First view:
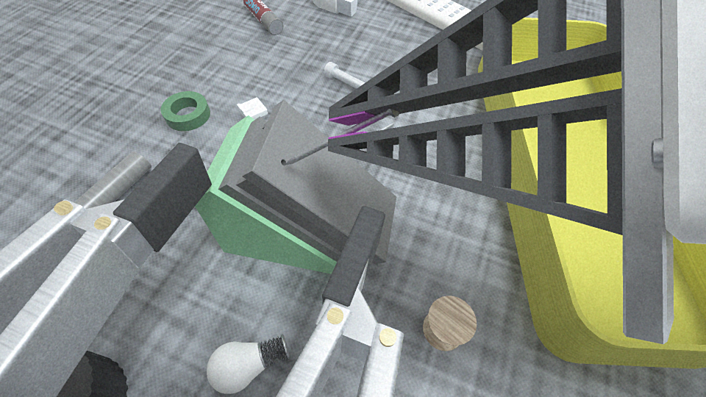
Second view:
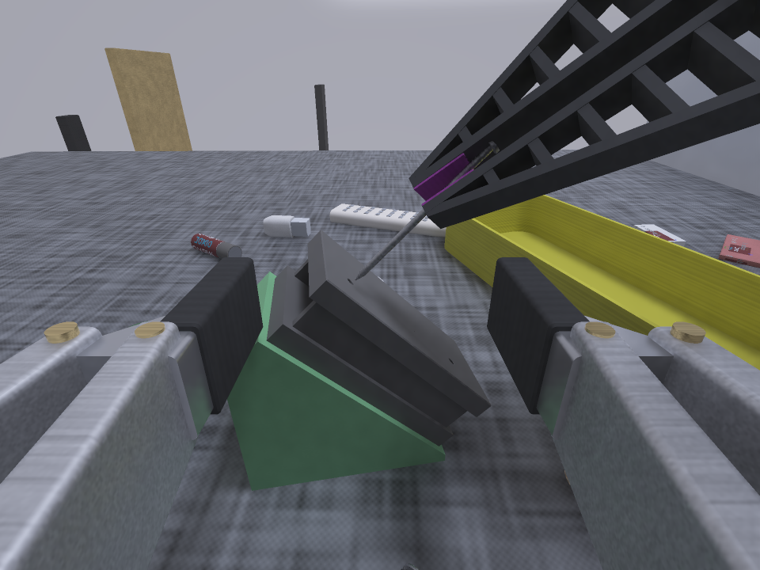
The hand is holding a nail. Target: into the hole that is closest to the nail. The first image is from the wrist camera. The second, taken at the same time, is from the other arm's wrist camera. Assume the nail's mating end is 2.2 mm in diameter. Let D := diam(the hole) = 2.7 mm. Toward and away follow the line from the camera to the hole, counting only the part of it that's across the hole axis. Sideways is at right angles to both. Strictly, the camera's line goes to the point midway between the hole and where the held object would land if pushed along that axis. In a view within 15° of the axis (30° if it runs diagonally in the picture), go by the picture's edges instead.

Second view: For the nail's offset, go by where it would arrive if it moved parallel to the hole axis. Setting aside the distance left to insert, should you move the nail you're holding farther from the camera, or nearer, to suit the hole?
Farther
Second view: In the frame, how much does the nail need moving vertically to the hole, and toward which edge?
0.7 mm, toward the top edge
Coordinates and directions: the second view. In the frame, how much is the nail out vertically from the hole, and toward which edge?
0.7 mm, toward the bottom edge
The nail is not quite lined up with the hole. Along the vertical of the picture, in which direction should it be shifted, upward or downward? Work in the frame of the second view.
Upward
